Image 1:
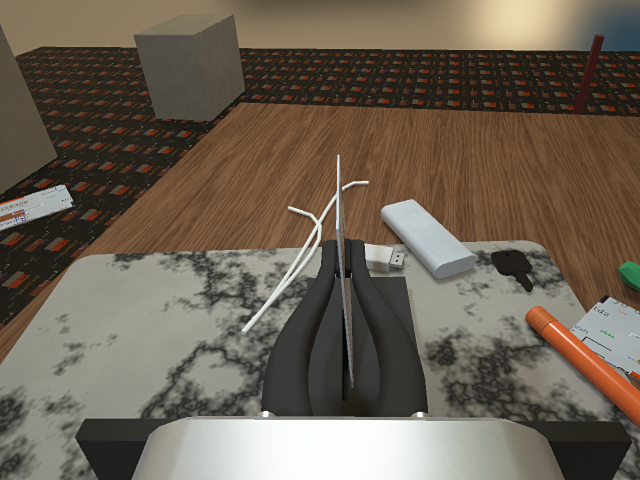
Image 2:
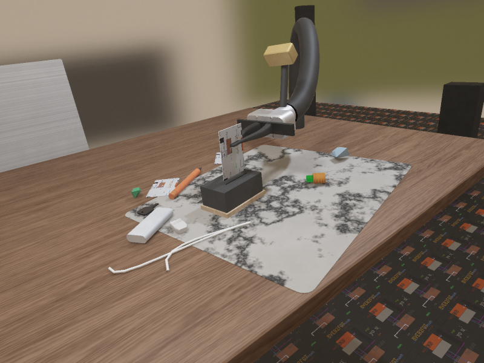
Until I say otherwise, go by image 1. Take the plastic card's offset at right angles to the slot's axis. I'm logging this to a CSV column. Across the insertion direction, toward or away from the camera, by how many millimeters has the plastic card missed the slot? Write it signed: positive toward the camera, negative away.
-1.0
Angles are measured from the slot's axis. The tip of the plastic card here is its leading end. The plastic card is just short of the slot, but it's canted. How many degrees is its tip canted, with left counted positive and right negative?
-3°
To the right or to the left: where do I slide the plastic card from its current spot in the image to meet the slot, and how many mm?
To the left, 3.1 mm
